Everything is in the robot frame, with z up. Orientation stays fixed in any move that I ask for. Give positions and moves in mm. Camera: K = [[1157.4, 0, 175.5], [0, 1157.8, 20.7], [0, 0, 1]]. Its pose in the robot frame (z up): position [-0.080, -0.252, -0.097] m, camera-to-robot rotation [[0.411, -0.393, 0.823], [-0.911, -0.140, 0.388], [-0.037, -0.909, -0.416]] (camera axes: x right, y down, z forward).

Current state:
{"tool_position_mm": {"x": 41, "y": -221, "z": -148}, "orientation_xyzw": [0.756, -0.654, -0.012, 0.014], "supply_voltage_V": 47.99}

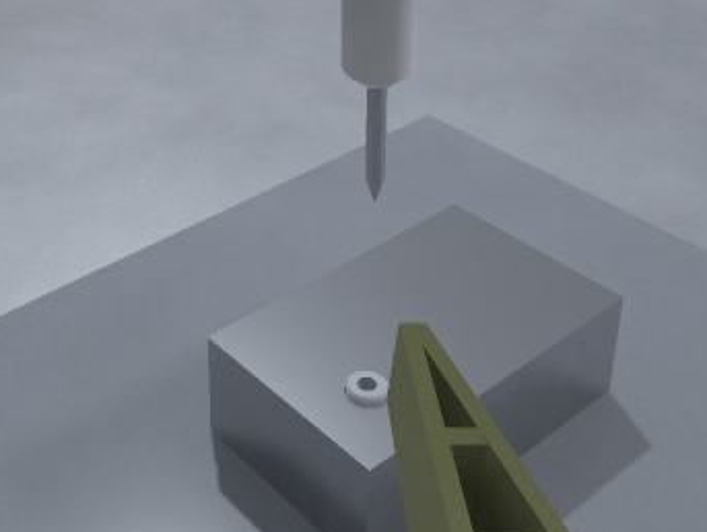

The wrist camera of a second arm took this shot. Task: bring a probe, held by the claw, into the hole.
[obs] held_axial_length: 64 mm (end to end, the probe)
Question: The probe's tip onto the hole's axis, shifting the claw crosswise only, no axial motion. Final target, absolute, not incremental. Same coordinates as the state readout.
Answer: {"x": 41, "y": -221, "z": -148}

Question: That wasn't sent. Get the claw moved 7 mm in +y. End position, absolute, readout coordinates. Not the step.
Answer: {"x": 41, "y": -214, "z": -148}

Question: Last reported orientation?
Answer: [0.756, -0.654, -0.012, 0.014]
